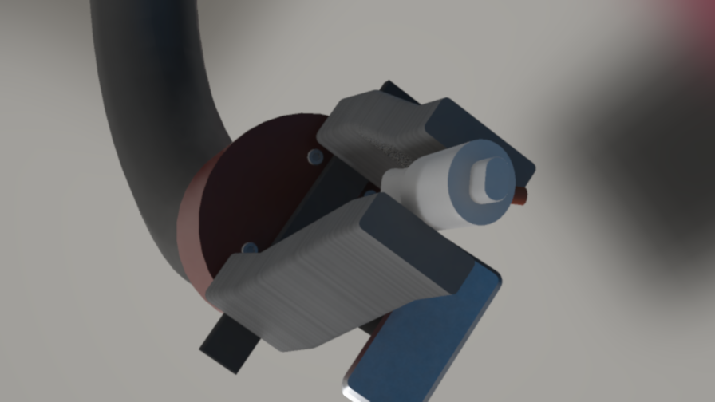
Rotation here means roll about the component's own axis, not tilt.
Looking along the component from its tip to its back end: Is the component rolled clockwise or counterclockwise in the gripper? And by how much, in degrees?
counterclockwise, 30°
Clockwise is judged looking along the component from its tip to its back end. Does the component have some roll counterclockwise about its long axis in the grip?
yes
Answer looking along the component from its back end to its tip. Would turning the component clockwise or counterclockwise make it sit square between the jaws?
counterclockwise
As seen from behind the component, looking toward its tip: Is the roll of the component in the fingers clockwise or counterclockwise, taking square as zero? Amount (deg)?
clockwise, 30°
